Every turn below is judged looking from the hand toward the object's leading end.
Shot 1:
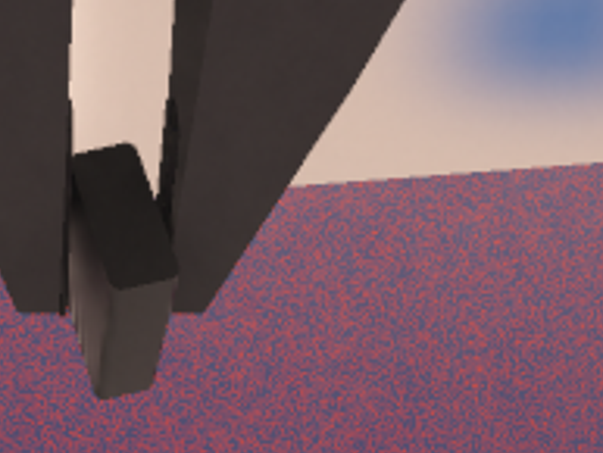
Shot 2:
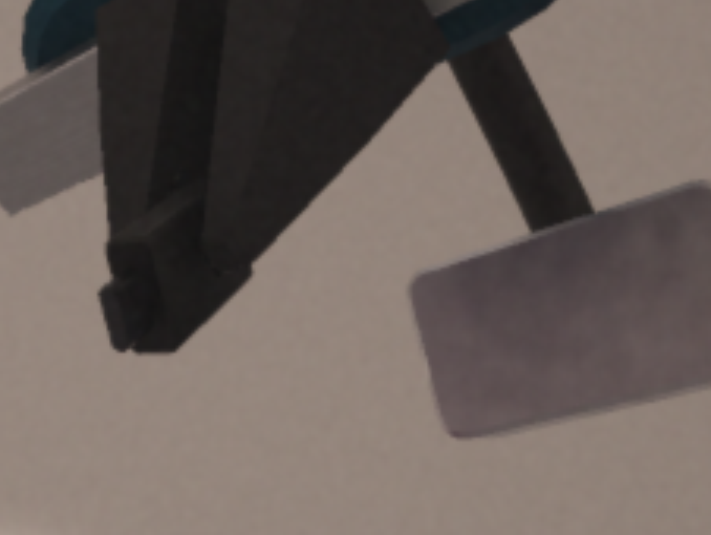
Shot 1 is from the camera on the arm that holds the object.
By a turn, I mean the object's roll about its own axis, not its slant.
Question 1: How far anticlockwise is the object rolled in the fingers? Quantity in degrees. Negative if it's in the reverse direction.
14
